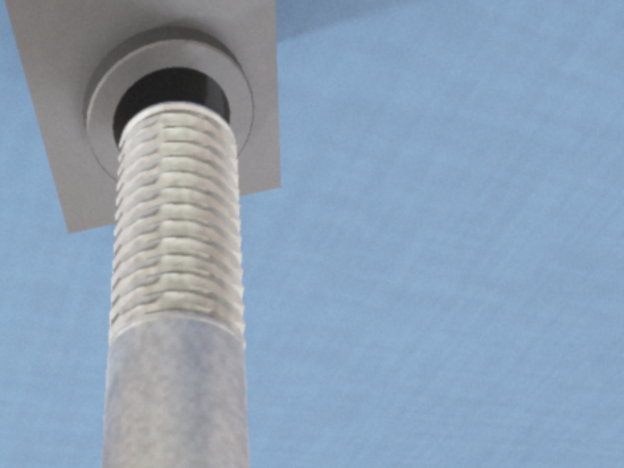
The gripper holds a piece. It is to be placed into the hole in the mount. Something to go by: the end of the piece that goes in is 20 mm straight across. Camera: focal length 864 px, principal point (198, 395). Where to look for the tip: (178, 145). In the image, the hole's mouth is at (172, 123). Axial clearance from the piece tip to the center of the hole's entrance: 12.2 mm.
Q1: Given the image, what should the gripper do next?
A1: Swing the piece's rear end 14° right and 6° closer to the camera, pivoting on its tip. Shift the piece 4 mm farther from the camera. Then slide it straight in.
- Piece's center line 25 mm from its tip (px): (177, 261)
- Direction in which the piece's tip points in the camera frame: [-0.01, -0.85, 0.52]
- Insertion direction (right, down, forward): [-0.21, -0.73, 0.64]
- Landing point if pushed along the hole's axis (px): (164, 107)
